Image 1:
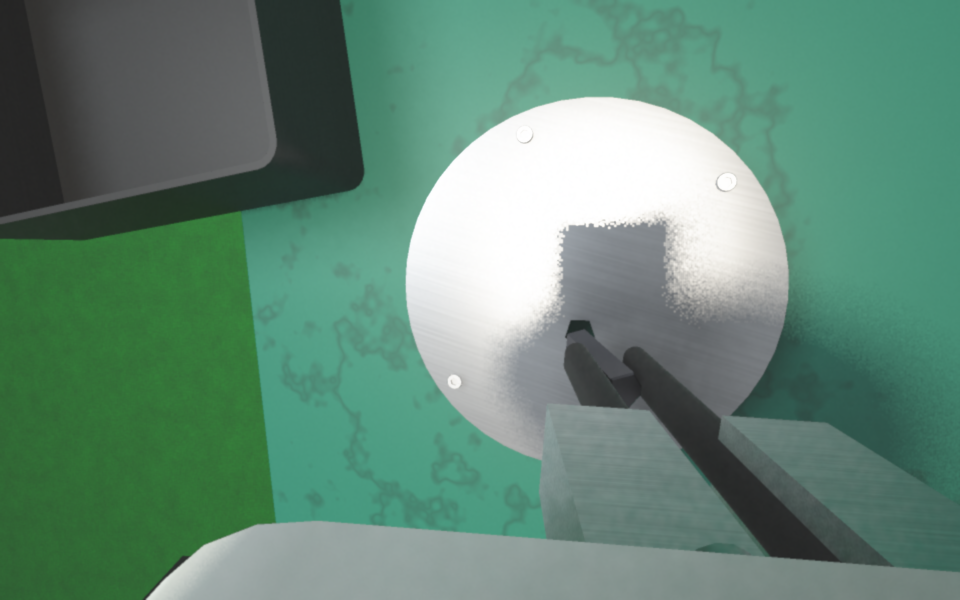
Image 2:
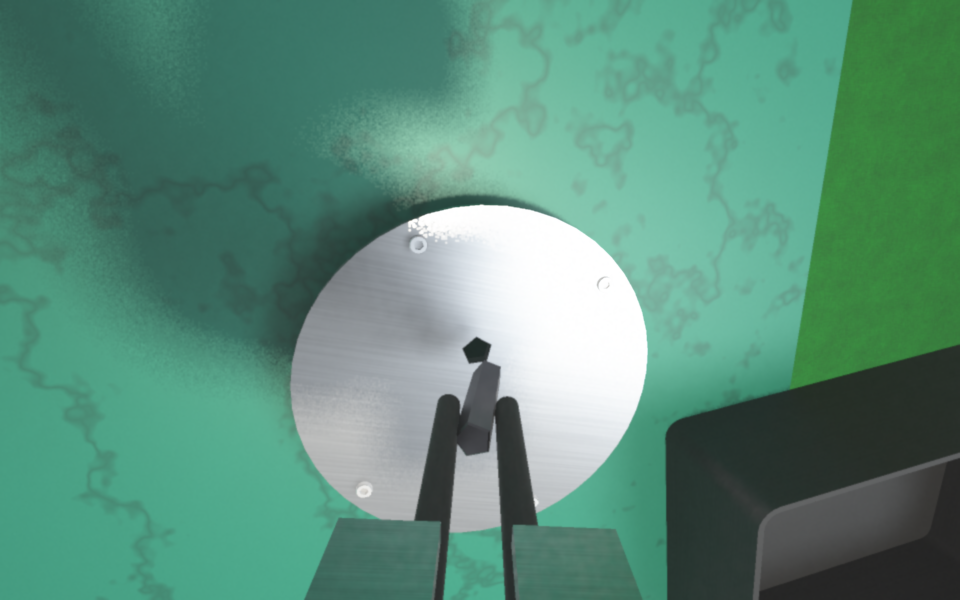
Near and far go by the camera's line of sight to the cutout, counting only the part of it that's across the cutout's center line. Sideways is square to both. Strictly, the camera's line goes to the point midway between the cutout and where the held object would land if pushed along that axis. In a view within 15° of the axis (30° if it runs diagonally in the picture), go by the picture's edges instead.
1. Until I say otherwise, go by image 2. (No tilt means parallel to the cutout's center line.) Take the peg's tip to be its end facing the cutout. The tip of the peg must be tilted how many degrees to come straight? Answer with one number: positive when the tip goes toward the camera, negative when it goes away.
+12°

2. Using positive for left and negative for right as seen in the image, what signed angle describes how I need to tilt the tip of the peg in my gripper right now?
15°

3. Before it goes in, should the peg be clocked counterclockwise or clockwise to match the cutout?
clockwise
